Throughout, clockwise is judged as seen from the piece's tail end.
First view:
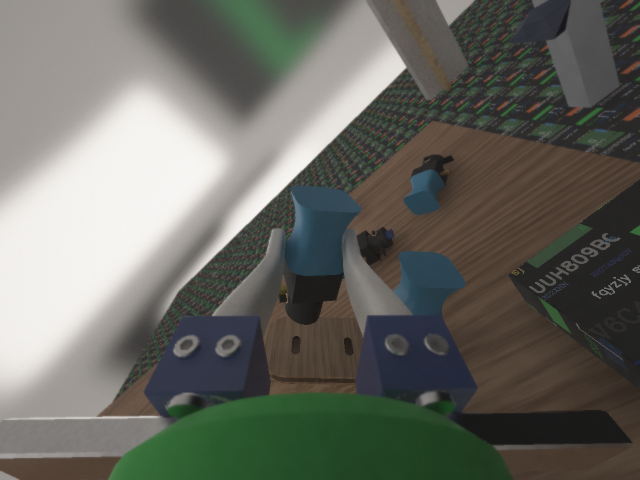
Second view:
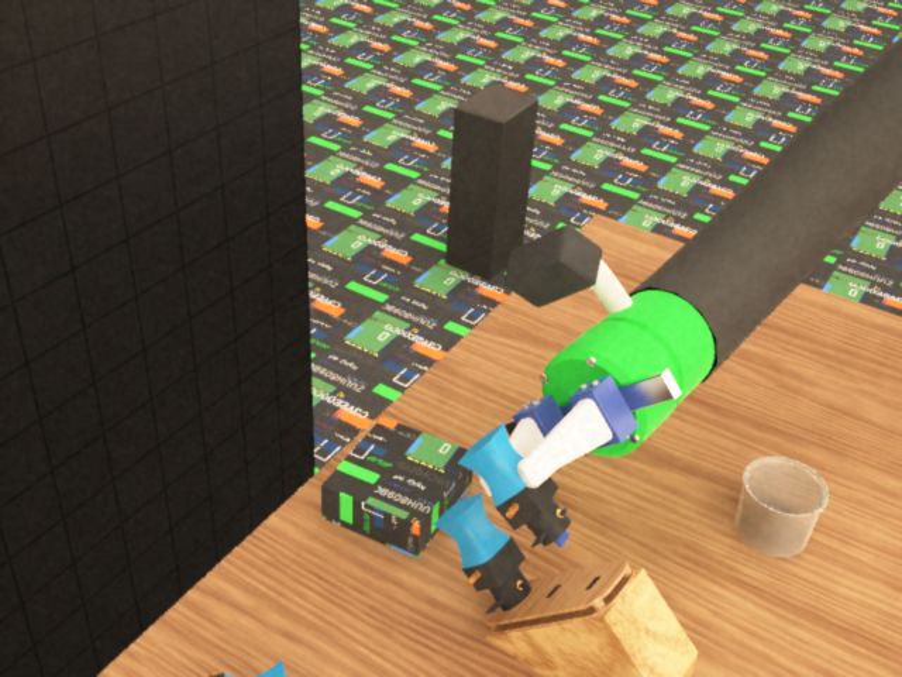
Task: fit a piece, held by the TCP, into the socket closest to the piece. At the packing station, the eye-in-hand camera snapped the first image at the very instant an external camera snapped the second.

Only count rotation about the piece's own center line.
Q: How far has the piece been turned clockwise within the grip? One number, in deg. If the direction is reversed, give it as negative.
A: -15.8
